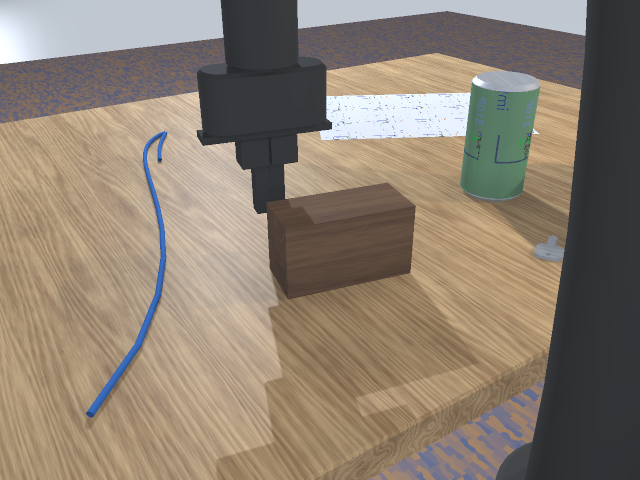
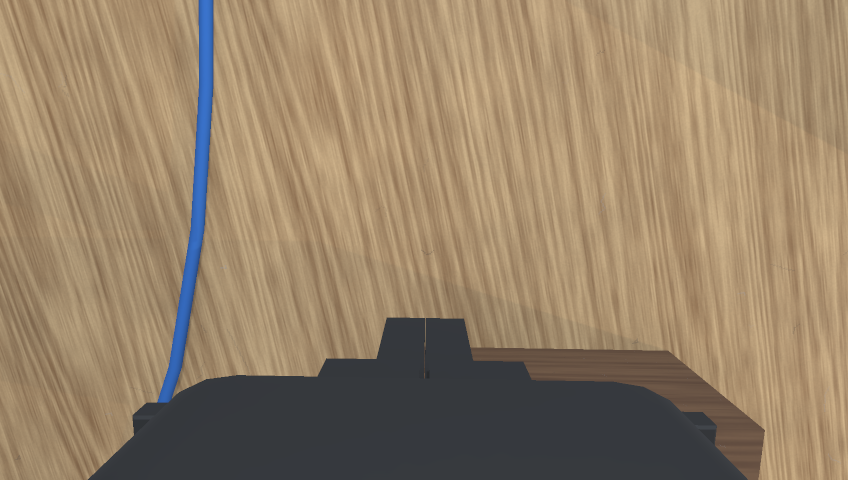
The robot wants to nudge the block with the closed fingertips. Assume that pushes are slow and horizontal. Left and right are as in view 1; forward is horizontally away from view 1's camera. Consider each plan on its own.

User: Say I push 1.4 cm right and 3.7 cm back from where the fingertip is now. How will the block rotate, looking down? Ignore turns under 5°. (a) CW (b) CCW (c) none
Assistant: b

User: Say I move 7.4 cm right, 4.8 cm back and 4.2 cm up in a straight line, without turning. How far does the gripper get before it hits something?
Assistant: About 2.1 cm

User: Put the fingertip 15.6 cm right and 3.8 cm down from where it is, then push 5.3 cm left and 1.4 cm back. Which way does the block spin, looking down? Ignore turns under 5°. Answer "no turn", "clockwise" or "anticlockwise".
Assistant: no turn

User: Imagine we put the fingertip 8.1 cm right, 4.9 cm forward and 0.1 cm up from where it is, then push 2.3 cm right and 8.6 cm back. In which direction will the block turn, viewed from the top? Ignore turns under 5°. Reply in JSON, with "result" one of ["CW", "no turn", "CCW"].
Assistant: {"result": "CW"}

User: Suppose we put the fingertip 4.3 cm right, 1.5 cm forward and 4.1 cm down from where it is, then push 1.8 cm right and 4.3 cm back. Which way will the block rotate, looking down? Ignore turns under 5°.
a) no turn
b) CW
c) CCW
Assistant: a

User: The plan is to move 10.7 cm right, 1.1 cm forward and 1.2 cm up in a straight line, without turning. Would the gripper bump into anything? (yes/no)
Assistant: yes

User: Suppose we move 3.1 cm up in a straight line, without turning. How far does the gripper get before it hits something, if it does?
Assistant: All the way

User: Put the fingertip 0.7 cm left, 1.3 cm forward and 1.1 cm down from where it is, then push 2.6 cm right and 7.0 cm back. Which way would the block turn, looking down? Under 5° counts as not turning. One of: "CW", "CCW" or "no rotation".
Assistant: CCW

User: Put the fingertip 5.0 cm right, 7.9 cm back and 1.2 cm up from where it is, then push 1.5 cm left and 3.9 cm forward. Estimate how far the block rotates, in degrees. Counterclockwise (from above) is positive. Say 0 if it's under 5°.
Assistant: -22

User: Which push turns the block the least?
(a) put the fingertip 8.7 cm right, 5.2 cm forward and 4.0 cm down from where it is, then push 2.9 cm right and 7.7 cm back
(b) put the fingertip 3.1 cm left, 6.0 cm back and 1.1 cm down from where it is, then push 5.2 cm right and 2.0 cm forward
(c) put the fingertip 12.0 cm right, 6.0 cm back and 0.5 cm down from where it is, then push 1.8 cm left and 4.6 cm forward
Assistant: (b)

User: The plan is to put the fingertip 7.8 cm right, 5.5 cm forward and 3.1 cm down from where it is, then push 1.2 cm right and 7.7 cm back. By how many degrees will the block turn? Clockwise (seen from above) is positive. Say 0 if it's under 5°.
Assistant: 28

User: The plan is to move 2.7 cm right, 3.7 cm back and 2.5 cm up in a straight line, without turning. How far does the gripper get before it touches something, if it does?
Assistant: About 1.8 cm
